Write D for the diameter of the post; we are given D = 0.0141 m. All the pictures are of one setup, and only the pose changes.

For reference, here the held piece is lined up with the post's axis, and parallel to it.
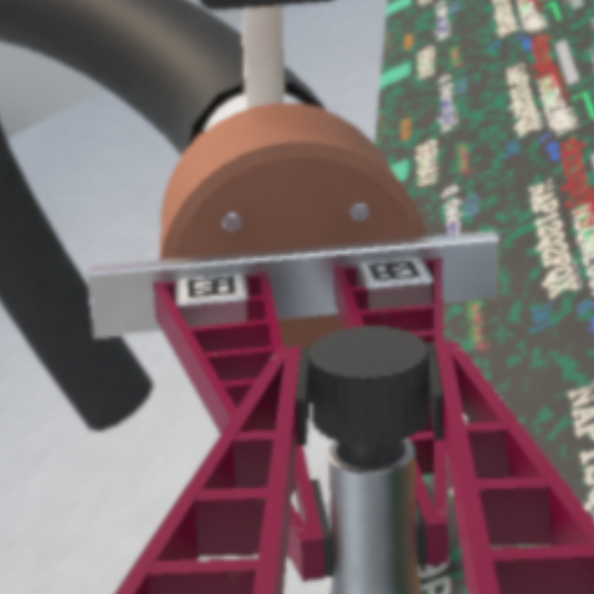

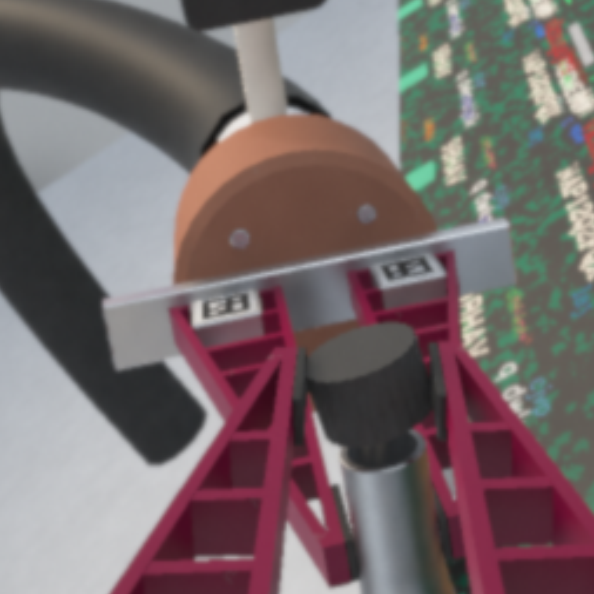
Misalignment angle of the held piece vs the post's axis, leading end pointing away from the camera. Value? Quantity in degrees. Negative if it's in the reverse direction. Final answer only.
-1

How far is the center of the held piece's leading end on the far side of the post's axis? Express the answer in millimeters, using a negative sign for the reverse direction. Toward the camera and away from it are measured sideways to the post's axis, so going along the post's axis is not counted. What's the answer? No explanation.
1

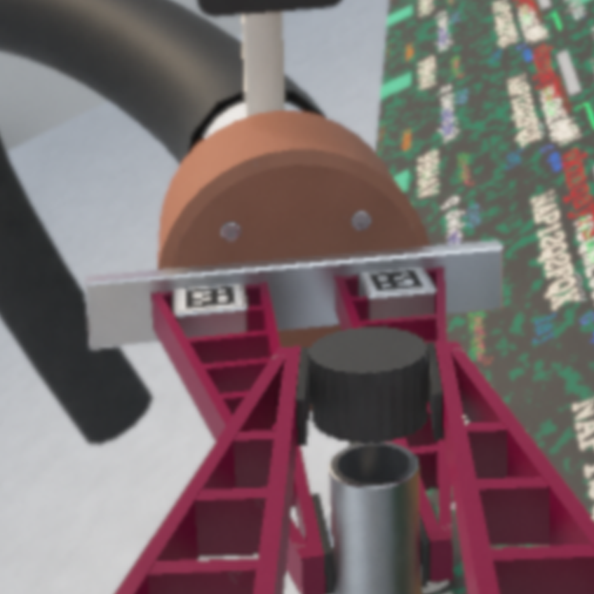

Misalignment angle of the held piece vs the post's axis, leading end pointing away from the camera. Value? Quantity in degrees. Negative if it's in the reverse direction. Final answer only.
-2

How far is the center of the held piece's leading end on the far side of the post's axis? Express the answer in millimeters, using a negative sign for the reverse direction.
5

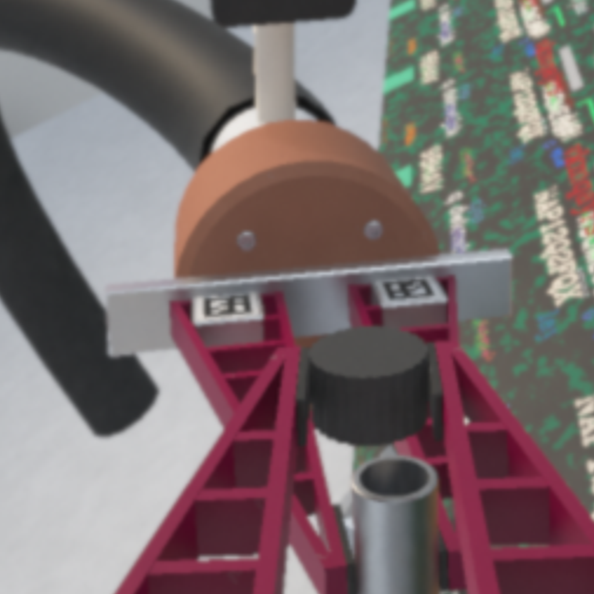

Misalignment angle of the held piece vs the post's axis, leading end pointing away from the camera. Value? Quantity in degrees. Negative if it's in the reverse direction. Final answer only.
0

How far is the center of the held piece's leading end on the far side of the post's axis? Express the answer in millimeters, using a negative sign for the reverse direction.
-1

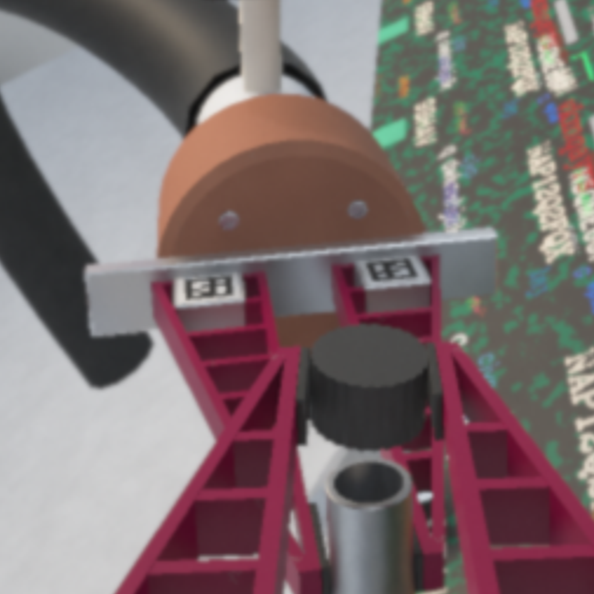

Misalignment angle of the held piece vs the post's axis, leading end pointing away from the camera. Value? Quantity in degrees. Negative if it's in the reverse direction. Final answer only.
3

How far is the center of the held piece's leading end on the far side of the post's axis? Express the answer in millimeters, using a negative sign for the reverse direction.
2

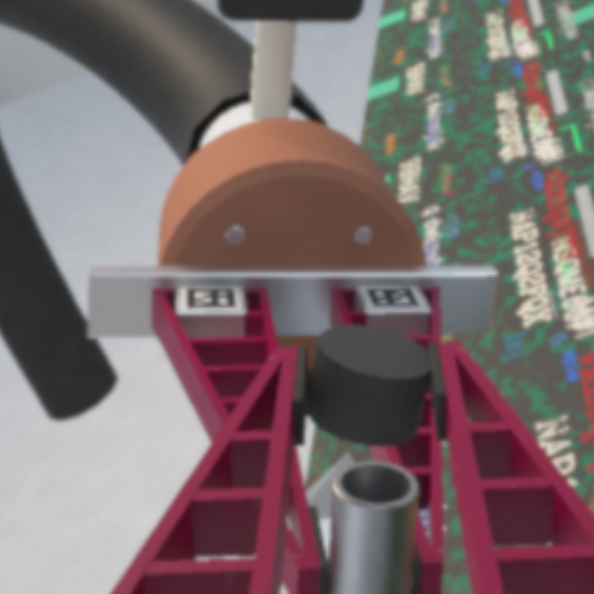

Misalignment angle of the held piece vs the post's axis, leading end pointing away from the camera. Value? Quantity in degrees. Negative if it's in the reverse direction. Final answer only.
-1

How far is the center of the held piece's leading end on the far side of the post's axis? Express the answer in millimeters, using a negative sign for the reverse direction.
0

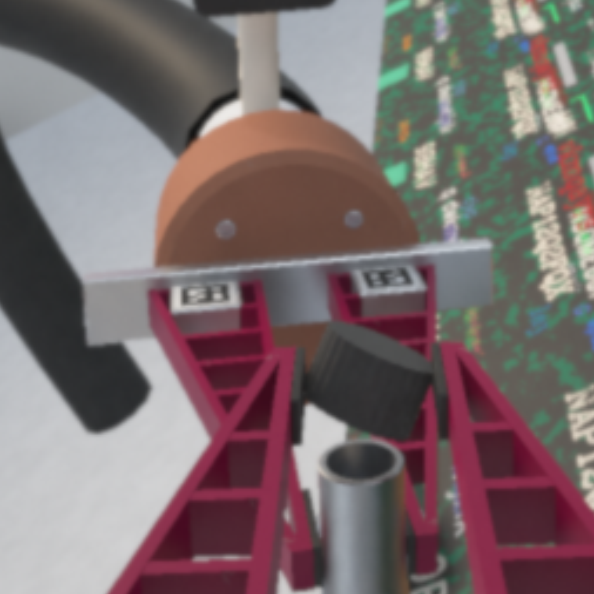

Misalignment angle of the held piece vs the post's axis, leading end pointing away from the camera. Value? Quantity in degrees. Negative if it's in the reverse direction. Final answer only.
-13

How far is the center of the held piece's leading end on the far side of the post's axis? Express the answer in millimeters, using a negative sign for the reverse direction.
-2

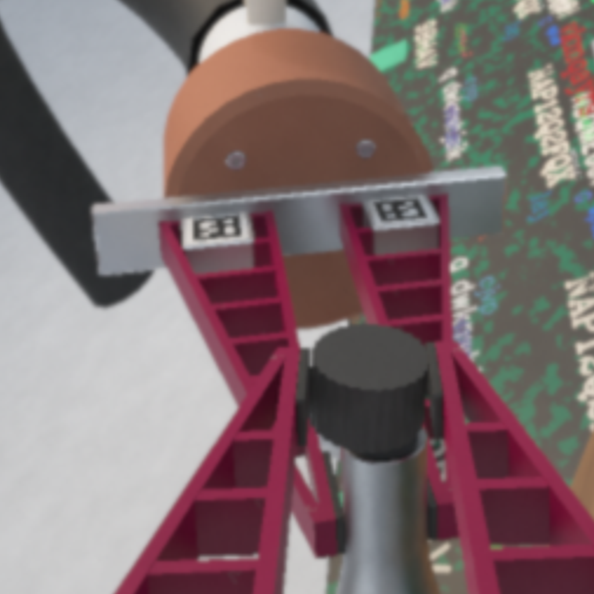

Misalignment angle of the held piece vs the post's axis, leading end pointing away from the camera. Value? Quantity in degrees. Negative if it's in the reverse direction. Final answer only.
1

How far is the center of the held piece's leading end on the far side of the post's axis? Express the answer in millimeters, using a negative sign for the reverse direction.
1
